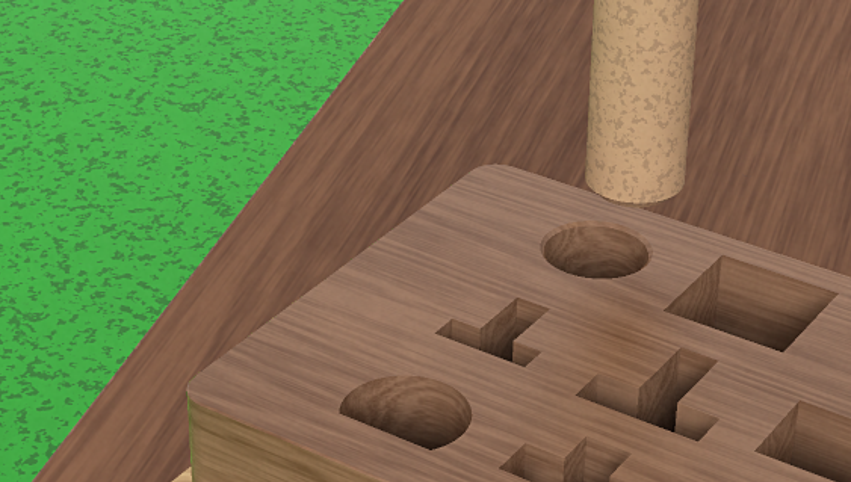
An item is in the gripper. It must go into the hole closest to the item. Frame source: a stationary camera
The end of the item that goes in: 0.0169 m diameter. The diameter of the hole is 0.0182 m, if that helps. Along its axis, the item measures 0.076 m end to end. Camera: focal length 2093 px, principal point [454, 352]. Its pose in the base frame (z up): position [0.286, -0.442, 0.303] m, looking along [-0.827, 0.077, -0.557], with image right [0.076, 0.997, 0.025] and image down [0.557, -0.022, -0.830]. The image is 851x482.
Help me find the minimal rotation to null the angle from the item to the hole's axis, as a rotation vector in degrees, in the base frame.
[-1, 1, 0]

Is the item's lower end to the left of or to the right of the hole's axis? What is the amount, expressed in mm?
Right, 5.6 mm

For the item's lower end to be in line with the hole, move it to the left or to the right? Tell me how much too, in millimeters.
Left, 5.6 mm

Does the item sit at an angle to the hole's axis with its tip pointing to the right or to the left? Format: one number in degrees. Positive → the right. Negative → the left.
1

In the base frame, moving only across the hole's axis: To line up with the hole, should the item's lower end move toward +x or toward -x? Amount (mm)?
-x, 0.2 mm

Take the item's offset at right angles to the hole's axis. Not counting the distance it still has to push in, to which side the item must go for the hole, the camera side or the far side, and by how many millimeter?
To the camera side, 0.8 mm.

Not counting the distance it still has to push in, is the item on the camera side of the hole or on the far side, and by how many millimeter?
On the far side, 0.8 mm.

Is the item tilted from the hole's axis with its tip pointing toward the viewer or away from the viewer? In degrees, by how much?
Toward, 1 deg

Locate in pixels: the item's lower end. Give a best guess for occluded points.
[634, 189]

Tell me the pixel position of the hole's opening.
[596, 249]

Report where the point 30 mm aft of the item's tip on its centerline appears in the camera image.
[644, 26]

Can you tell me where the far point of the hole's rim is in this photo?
[598, 223]

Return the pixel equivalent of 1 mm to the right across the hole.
5.8

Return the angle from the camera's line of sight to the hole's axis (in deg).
59 deg

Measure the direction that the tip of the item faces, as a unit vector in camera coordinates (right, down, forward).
[-0.01, 0.84, 0.55]

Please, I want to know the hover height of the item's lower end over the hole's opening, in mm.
11.9 mm

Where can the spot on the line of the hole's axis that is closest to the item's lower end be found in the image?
[600, 189]

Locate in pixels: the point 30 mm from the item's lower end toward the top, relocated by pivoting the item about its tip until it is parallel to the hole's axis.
[647, 27]

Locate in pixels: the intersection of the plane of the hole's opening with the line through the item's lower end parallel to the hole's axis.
[629, 249]
